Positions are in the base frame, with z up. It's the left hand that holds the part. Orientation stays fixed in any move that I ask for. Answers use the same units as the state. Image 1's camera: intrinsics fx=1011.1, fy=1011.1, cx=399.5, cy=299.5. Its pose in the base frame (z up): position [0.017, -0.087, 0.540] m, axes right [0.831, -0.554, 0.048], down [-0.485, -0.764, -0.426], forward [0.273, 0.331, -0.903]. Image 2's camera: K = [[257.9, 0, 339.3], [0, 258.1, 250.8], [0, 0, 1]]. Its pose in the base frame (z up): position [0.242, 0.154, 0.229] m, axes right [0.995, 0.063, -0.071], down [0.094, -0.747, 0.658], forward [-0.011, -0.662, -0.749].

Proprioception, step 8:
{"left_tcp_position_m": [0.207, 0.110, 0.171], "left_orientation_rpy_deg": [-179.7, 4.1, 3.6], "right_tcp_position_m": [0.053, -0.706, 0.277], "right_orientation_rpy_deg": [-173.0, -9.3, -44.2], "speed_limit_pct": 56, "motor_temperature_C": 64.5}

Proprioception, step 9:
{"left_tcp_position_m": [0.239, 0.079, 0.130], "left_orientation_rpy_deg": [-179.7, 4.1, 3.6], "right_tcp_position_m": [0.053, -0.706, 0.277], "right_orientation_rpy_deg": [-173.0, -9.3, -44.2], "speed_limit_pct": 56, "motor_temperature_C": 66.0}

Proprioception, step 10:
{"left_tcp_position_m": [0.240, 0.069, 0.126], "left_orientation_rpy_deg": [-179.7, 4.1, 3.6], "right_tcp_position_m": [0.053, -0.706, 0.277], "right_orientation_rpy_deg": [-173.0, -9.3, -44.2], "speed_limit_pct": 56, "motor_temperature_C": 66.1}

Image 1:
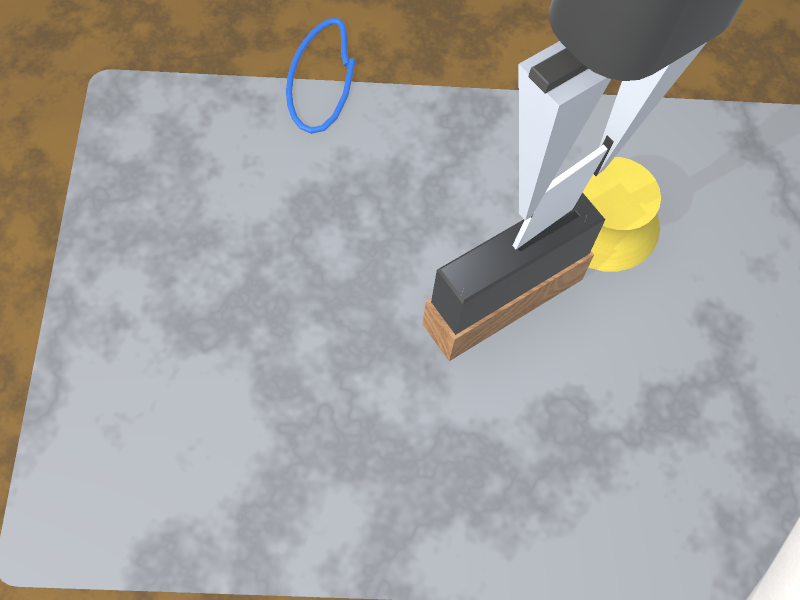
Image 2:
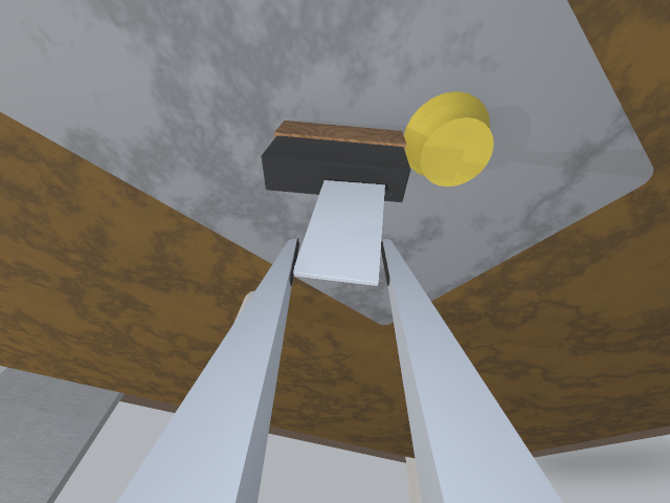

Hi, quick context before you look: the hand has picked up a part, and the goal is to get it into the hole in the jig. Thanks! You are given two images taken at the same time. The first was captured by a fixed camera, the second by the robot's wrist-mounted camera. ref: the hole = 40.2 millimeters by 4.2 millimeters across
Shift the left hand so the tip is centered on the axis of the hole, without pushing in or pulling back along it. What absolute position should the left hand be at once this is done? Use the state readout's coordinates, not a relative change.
[0.243, 0.067, 0.126]
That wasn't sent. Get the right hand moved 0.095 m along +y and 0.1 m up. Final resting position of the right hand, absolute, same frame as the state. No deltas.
[0.053, -0.611, 0.377]
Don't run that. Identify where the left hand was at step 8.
[0.207, 0.110, 0.171]
